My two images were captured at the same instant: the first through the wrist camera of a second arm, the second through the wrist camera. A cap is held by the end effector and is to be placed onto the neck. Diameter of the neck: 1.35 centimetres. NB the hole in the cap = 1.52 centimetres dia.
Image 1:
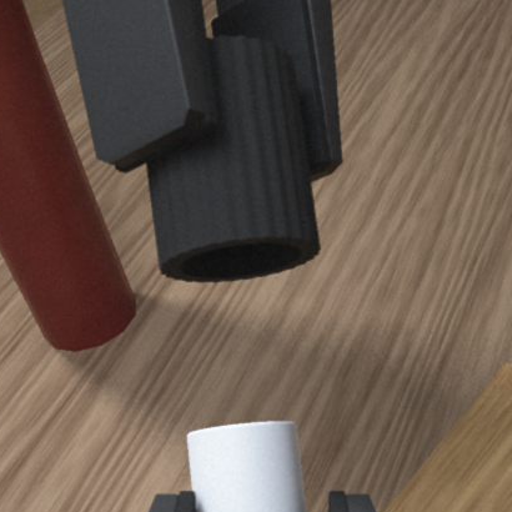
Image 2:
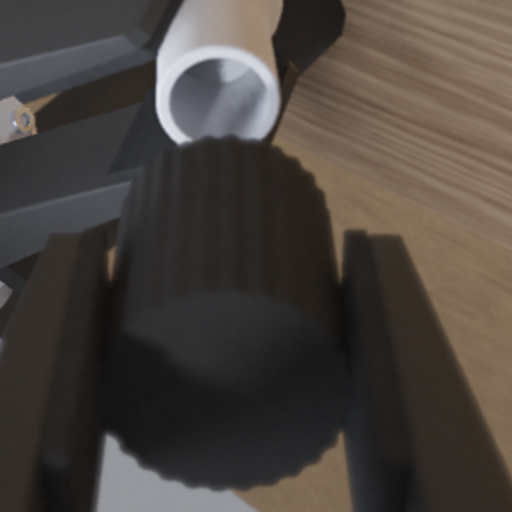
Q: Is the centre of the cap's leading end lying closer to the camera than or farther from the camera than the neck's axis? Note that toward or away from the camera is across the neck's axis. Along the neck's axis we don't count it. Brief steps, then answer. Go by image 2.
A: Image 2: leading end at (225, 226), neck at (218, 102)
Image 1: leading end at (240, 261), neck at (241, 428)
Let g be the gap along the axis, d the offset away from image 2's camera, and s the offset to the right in image 2
s ≈ -0.2 mm
In image 2 it looks 11.7 mm out along the axis: 0.46 g + 0.89 d = 11.7
In image 1 it looks 20.4 mm out along the axis: 1.0 g + 0.05 d - 0.06 s = 20.4
Solving: g = 20.3 mm, d = 2.7 mm
Final answer: Farther
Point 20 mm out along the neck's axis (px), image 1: (224, 269)
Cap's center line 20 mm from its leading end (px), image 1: (219, 105)
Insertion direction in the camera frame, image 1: [0.11, 0.99, -0.11]
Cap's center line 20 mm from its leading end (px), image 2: (224, 365)
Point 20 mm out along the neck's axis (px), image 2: (225, 200)
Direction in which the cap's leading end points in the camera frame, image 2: [0.02, -0.46, 0.89]
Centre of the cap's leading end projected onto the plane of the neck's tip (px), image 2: (218, 124)
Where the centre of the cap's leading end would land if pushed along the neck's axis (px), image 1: (258, 425)
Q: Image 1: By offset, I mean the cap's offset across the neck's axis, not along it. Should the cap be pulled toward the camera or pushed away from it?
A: pushed
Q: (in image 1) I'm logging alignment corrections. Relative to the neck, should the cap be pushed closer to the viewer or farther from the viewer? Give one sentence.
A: It should be pushed farther from the viewer.
